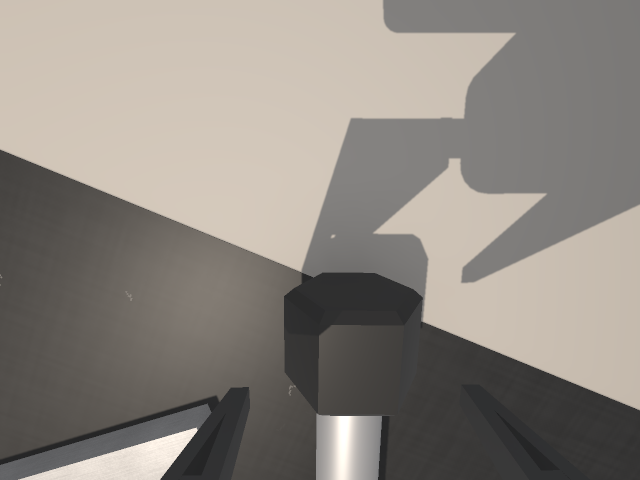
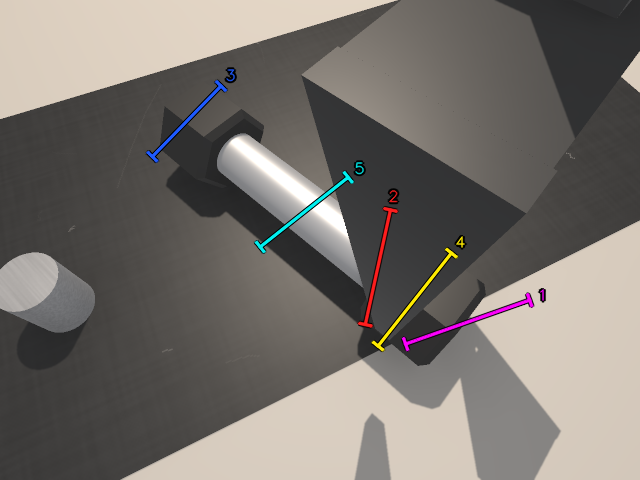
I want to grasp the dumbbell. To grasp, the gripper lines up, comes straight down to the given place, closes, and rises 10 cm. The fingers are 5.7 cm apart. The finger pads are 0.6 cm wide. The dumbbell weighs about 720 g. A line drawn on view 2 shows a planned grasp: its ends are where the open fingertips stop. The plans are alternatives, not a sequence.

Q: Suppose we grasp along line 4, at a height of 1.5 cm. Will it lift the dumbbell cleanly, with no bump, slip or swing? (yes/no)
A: no

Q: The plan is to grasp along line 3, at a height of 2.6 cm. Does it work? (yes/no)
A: no

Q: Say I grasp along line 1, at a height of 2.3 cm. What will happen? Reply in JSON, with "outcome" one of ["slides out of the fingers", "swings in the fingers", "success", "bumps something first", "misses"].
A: {"outcome": "bumps something first"}
